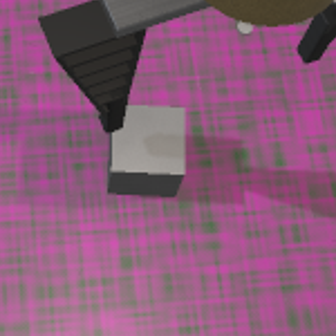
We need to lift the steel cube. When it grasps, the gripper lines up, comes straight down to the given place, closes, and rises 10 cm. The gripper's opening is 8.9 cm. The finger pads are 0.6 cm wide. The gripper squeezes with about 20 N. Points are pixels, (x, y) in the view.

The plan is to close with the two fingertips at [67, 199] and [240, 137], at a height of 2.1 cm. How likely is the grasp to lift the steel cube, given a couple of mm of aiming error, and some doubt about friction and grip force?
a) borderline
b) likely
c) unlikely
b
